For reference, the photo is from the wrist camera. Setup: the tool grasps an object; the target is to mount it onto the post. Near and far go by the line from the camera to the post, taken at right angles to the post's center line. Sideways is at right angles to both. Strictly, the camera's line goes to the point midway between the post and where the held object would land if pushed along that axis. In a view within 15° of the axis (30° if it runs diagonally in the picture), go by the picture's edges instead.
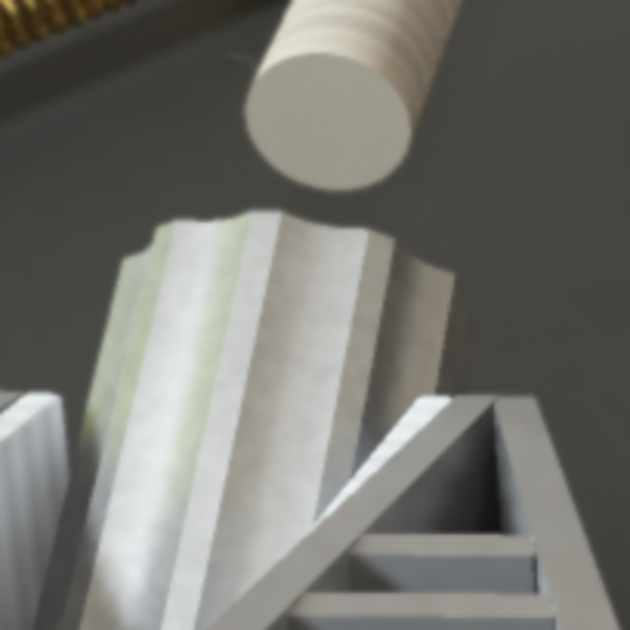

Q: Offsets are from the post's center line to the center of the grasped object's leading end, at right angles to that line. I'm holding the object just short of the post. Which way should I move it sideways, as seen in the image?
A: Left.
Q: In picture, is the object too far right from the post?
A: Yes
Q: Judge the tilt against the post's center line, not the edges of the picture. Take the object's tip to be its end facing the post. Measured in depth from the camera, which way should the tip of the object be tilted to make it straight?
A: Away from the camera
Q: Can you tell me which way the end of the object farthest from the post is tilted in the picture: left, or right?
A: Right
